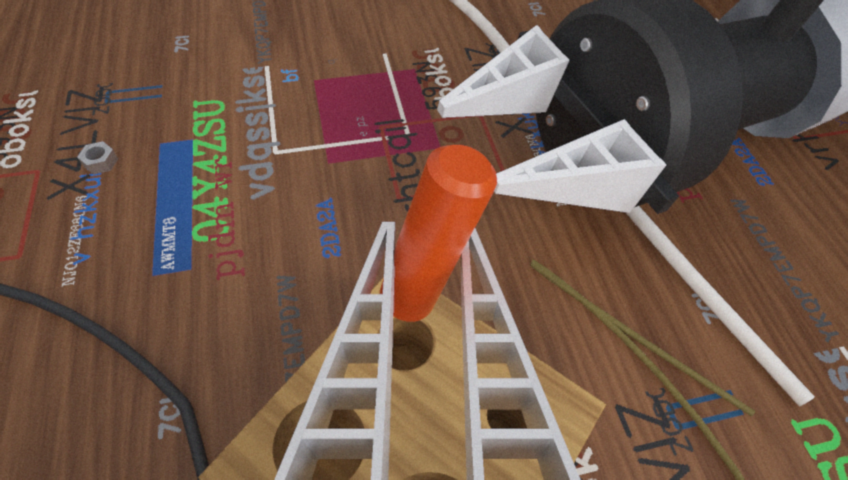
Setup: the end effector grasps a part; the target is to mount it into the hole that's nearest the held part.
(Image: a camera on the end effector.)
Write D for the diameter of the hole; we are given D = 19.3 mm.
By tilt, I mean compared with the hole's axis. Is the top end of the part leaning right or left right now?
Right
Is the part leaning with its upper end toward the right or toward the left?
Its upper end is leaning toward the right.
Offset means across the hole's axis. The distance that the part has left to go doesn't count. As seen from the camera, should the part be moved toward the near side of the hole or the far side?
far
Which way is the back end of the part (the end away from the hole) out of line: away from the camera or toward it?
Away from the camera
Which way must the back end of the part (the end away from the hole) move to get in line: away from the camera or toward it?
Toward it
